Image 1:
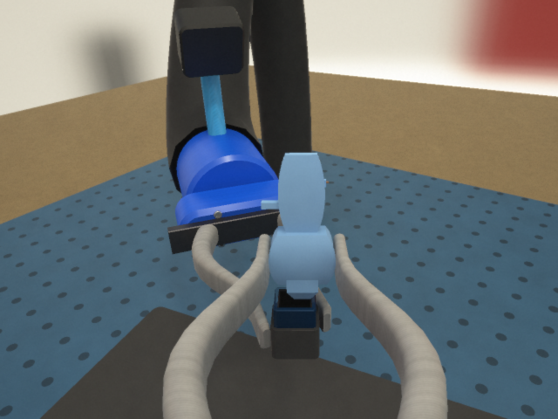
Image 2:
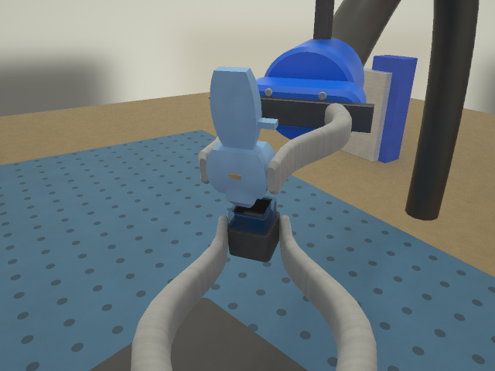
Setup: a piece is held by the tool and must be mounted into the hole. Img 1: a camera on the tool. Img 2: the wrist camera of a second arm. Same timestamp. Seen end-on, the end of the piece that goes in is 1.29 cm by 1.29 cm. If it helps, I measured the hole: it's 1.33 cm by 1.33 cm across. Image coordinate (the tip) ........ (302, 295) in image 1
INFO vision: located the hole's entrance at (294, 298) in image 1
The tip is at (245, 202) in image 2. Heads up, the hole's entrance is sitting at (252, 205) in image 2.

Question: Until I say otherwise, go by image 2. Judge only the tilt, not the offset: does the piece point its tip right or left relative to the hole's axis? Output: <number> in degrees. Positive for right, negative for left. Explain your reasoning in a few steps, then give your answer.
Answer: Tip at (245, 202)
50 mm back along its center line: (234, 98)
If it were straight, that would be at (237, 95)
The difference has a component of 3.0 px left
At about 2.62 px/mm, that's 3.0 / 2.62 = 1.1 mm
Its tail end leans asin(1.1 / 50) = 1° that way, so its tip points right
Answer: 1

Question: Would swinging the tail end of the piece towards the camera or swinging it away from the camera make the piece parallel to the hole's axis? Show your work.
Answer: If it were straight, the piece would be seen about 55° from end-on
It's seen about 52° from end-on
Its tail end leans 55 - 52 = 3° towards the camera, so its tip points away from the camera
Answer: away

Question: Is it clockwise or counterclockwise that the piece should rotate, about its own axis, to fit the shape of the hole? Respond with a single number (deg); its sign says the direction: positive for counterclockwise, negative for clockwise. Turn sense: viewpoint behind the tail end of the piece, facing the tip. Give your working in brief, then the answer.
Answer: Across its tip, its midline runs from (238, 201) to (252, 203)
Matched to the hole, that would run from (238, 201) to (252, 203)
So it's rolled about 0°
Answer: 0

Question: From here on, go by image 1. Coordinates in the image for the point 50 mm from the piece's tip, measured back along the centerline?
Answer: (301, 182)

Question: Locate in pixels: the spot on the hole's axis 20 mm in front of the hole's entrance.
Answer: (294, 256)

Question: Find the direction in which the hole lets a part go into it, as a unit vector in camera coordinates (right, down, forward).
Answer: [0.02, 0.93, 0.37]

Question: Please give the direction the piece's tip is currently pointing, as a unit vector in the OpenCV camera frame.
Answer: [0.02, 0.95, 0.31]

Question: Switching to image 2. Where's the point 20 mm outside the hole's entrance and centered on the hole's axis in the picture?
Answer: (250, 167)

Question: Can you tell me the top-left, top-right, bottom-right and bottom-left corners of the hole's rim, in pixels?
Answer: (244, 195), (271, 199), (261, 216), (233, 211)

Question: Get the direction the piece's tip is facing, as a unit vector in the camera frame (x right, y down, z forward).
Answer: [0.07, 0.81, 0.59]

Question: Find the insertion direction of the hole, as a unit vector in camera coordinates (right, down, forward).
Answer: [0.05, 0.84, 0.54]

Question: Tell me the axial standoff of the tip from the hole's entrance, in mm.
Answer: 1.3 mm

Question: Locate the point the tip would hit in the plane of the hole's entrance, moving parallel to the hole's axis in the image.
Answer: (245, 204)

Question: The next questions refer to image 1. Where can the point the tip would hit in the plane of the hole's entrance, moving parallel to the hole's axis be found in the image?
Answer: (302, 297)

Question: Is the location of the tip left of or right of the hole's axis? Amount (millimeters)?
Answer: right, 3.2 mm

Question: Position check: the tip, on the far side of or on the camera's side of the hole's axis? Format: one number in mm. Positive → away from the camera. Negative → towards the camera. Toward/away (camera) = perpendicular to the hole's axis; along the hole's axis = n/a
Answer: 0.4
